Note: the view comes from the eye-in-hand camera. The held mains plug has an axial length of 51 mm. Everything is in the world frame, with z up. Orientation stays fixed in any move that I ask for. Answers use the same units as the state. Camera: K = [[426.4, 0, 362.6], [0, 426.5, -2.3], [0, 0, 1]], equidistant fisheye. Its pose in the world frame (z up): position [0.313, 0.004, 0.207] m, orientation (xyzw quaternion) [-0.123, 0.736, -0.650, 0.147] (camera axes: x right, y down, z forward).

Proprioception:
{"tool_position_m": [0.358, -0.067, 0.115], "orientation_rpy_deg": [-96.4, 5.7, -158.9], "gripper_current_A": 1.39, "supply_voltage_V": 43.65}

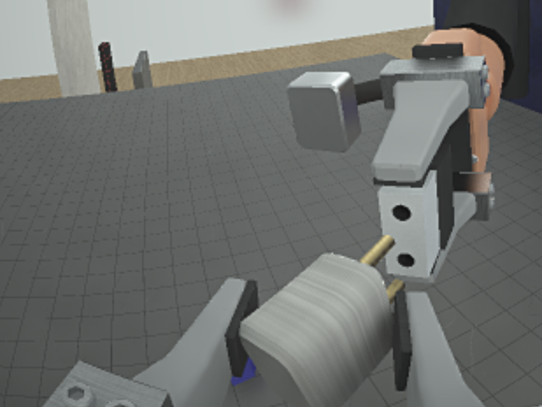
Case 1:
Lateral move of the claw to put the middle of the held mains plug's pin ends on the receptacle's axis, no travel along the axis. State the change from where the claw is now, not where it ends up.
[0.000, 0.000, 0.003]

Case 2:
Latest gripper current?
1.39 A
